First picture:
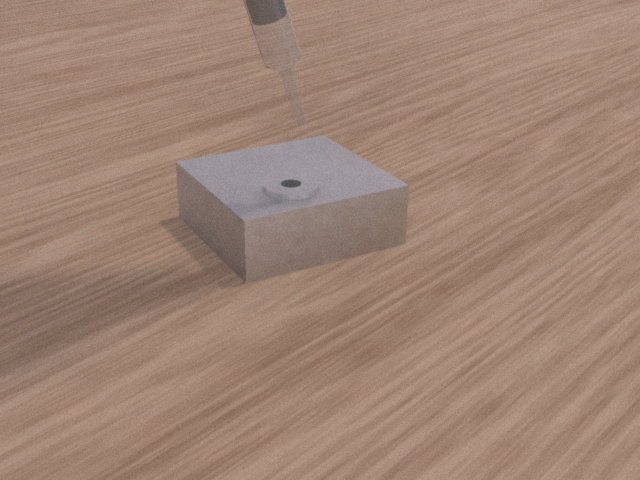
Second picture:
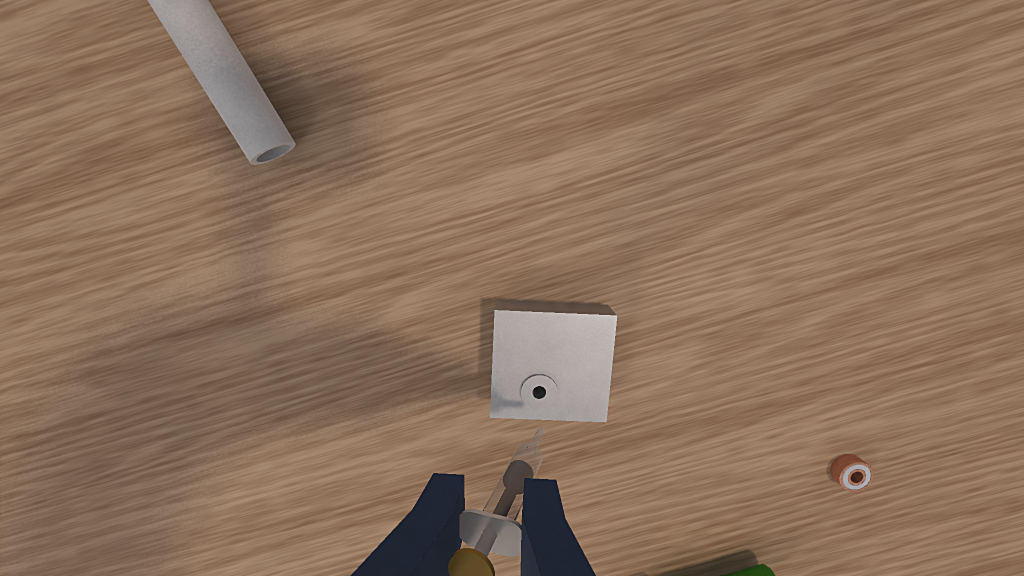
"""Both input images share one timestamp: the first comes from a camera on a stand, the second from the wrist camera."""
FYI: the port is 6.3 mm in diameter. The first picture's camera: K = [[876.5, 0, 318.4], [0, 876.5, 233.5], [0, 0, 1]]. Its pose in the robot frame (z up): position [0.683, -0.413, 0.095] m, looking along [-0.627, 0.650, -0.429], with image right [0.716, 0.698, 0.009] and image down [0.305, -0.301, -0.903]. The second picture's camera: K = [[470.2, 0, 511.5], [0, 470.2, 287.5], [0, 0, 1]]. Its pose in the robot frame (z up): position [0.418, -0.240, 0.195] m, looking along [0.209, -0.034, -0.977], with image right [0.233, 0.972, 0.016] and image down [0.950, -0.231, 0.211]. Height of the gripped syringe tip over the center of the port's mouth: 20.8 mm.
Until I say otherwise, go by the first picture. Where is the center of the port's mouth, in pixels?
[291, 183]
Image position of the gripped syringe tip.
[302, 122]
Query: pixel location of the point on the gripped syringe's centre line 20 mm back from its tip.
[282, 57]
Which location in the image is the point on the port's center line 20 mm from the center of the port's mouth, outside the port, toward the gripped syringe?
[290, 118]
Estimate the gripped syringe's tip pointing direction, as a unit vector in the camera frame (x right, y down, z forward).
[0.26, 0.80, 0.54]
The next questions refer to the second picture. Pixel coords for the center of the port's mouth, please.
[539, 392]
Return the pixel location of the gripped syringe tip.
[541, 430]
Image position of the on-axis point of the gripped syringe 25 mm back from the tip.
[525, 462]
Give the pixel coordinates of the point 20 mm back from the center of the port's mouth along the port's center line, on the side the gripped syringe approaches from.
[542, 413]
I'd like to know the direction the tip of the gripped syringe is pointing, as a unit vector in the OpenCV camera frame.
[0.29, -0.19, 0.94]
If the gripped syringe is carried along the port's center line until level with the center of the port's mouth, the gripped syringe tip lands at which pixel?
[537, 407]
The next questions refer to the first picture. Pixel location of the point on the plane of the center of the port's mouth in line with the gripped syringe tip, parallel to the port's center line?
[302, 191]
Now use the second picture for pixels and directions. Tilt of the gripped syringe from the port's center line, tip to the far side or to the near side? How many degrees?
far side, 4°
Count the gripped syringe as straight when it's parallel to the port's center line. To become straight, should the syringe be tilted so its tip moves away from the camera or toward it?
It should be tilted so its tip moves toward the camera.
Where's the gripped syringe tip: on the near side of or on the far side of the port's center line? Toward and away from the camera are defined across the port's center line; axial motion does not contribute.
far side
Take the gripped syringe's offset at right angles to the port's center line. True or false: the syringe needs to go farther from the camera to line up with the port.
False
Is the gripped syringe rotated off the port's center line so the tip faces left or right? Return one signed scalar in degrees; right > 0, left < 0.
17
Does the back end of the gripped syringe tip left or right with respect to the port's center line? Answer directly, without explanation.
left
